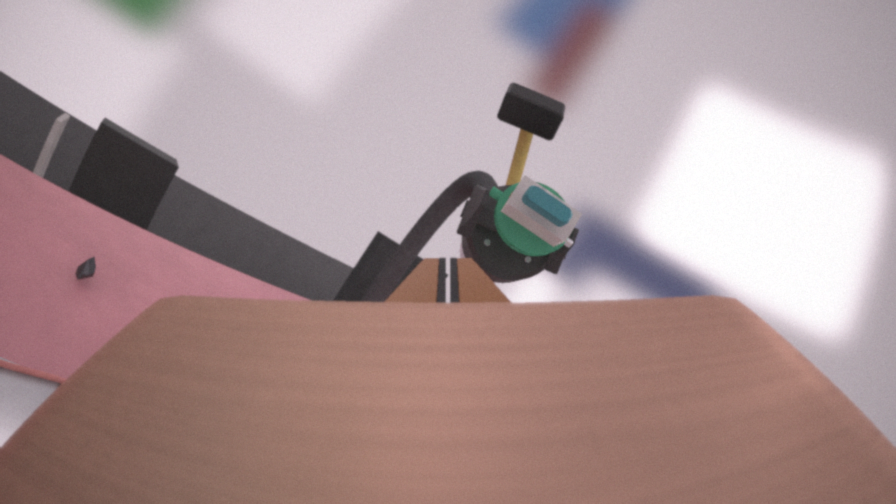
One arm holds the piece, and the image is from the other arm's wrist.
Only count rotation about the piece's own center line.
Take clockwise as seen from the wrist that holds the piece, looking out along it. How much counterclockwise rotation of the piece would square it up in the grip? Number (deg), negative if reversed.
-12
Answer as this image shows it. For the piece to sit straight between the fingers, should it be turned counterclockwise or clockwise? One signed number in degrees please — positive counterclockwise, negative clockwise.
12
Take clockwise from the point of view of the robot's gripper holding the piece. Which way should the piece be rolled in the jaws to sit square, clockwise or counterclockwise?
clockwise
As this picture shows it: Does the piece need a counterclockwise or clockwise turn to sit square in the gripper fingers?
counterclockwise
